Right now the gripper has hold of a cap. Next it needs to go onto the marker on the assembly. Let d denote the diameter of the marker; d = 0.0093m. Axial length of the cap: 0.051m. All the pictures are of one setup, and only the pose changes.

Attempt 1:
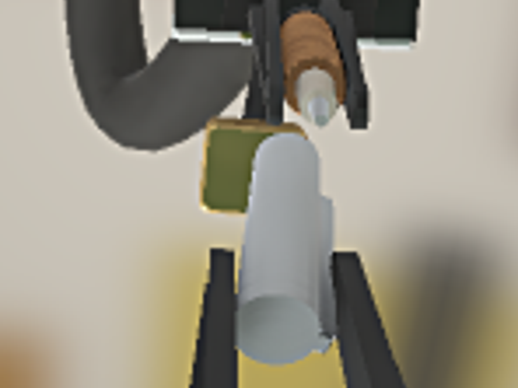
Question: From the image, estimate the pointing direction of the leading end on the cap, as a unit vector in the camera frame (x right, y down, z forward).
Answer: [0.07, -0.27, 0.96]

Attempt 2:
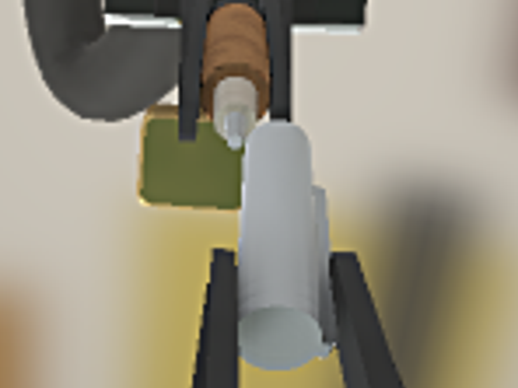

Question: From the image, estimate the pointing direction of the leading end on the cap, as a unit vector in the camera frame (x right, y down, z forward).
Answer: [0.03, -0.35, 0.94]

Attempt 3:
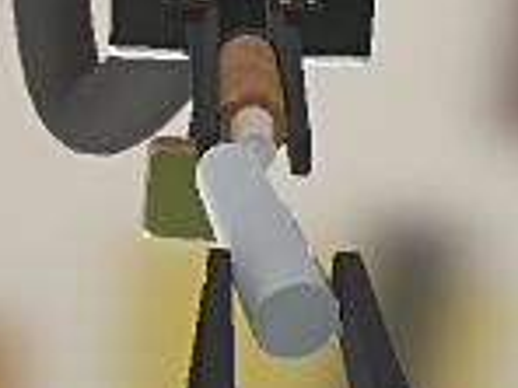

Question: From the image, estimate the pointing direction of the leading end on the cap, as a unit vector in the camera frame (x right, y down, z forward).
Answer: [-0.19, -0.21, 0.96]

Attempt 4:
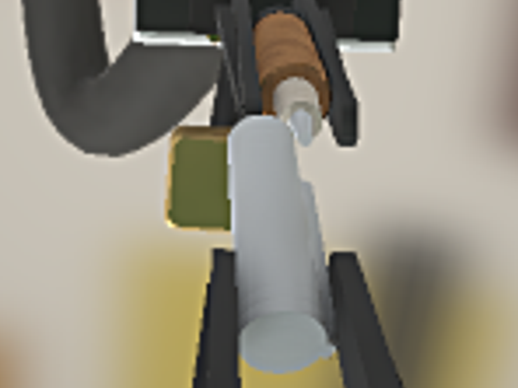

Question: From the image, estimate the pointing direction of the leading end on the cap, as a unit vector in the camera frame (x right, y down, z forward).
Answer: [-0.04, -0.39, 0.92]

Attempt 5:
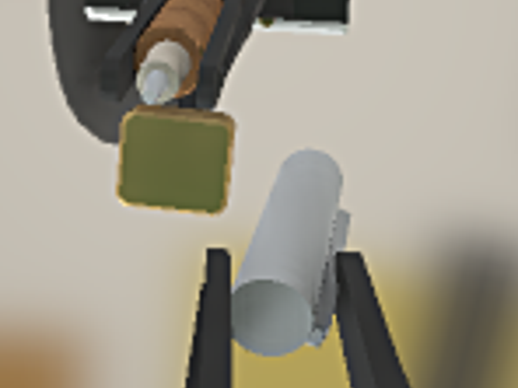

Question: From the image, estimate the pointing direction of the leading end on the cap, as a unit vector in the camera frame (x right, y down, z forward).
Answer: [0.18, -0.17, 0.97]

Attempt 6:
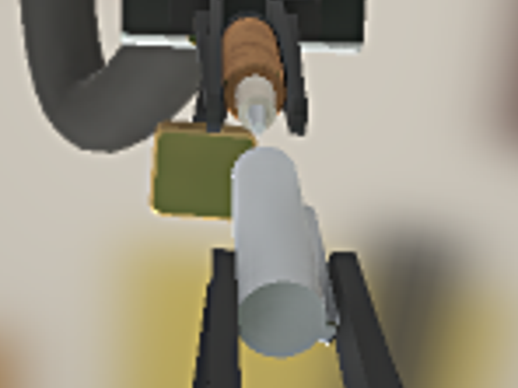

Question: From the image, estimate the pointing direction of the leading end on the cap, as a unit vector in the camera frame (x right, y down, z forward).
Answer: [-0.02, -0.18, 0.98]

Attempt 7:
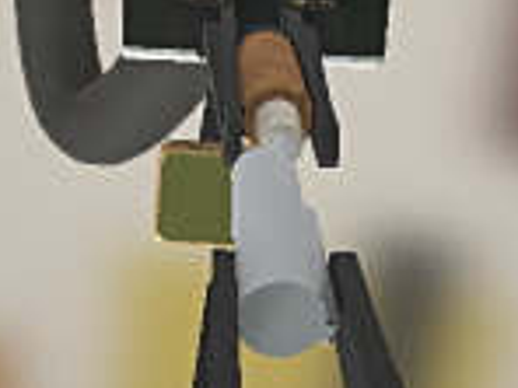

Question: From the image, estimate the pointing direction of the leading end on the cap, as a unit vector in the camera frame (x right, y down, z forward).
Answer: [-0.02, -0.18, 0.98]

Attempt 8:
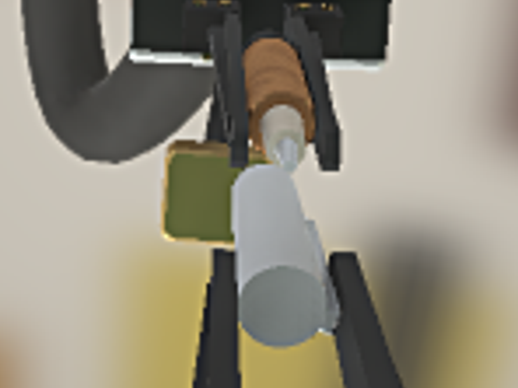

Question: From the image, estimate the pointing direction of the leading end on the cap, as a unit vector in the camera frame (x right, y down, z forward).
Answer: [-0.02, -0.08, 1.00]
